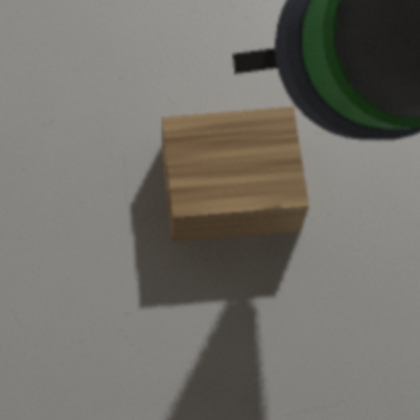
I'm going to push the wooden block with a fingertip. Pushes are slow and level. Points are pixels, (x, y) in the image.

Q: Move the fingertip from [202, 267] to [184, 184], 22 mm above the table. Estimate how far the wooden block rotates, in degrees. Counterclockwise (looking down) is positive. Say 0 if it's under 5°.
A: -26
